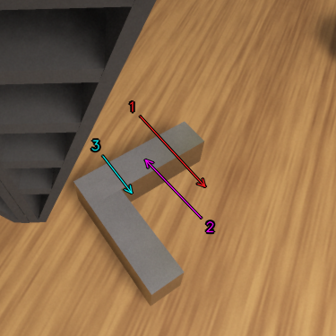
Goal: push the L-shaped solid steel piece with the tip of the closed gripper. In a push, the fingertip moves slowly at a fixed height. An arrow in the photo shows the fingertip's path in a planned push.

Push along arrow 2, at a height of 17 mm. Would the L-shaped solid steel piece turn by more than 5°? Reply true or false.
true
